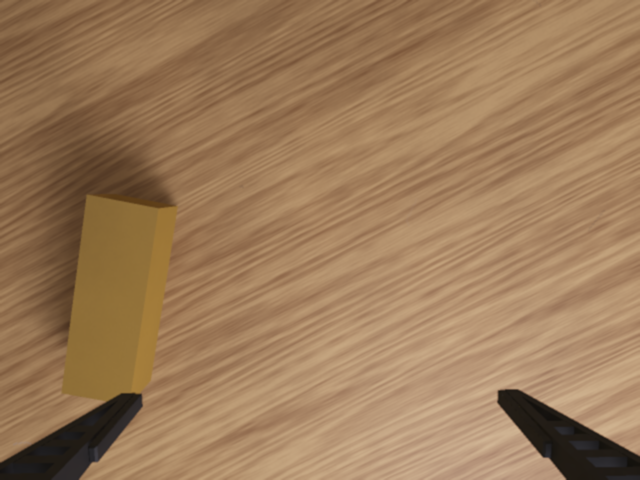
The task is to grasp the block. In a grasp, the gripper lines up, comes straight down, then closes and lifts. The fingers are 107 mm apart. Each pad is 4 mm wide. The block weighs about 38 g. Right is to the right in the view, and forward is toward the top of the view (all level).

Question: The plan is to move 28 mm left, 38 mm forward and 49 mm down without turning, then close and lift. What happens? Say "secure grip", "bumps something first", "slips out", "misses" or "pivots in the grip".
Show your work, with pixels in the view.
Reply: Open fingertips: (118, 251) and (382, 249)
Their height above the table: 5 mm
Way in: a finger hits the block at (92, 253).
Answer: bumps something first

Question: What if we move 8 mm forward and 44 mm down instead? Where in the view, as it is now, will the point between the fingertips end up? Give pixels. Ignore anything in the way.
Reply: (319, 324)
